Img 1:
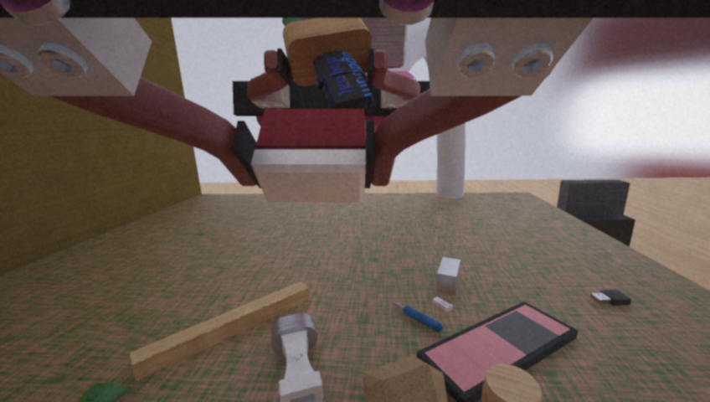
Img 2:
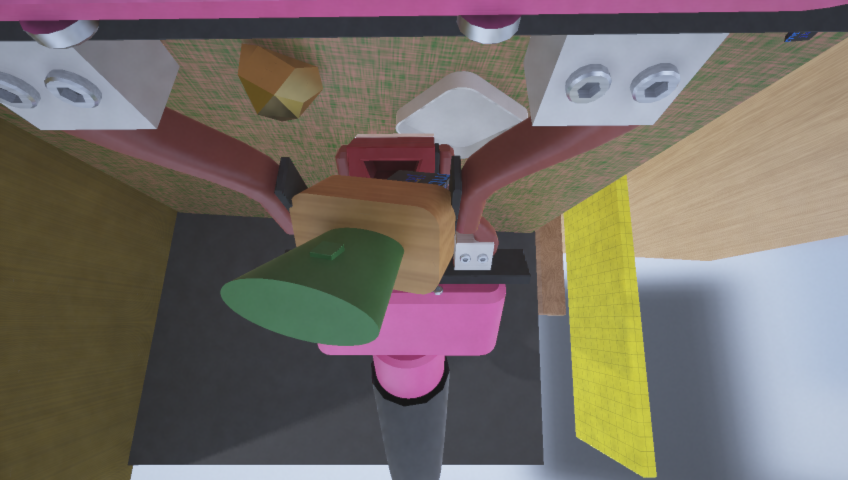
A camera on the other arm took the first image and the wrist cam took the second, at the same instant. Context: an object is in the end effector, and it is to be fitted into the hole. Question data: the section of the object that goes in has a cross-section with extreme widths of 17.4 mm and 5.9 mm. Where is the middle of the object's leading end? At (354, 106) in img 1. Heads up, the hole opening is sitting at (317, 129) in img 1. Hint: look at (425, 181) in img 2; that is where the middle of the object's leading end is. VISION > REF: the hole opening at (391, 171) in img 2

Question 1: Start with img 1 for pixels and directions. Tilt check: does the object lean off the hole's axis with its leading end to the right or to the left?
right
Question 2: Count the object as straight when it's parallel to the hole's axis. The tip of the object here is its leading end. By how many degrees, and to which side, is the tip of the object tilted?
17° to the right
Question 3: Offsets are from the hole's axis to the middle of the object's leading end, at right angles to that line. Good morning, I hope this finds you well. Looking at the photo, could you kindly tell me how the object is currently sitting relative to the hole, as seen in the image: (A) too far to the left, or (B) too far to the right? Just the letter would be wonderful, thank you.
B
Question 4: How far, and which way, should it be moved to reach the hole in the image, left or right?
12.0 mm left
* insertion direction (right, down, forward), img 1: [0.00, 0.83, -0.56]
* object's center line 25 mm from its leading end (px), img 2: (396, 210)
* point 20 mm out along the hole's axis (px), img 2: (385, 191)
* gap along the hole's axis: 13.0 mm
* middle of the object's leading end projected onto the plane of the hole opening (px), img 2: (425, 169)
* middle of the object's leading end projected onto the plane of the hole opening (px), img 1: (354, 131)
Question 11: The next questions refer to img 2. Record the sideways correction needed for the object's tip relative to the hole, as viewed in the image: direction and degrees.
Left, 17°
